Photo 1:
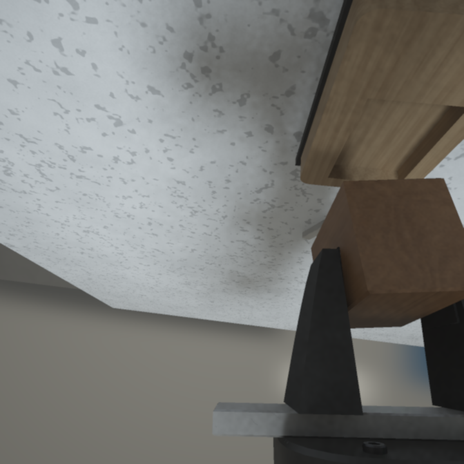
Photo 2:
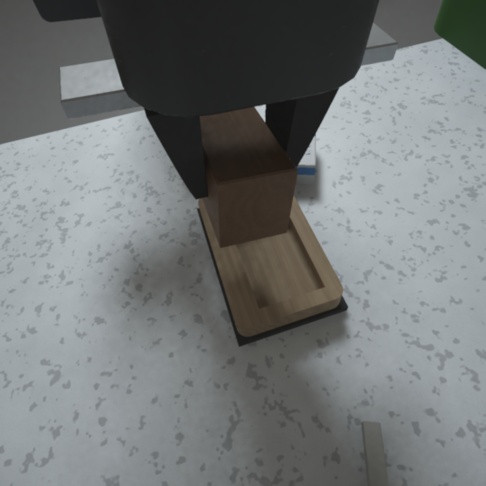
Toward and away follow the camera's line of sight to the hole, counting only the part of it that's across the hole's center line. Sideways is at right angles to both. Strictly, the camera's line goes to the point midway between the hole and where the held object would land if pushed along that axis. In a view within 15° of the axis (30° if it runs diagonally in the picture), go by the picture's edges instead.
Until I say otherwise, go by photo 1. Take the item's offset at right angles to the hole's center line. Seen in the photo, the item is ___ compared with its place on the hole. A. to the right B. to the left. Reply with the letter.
B
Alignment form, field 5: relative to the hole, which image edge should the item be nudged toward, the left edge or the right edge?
Right edge
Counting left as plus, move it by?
-9 mm
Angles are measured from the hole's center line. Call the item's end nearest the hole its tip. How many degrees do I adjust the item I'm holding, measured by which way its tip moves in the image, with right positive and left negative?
10°
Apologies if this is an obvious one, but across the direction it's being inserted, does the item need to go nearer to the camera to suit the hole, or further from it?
further
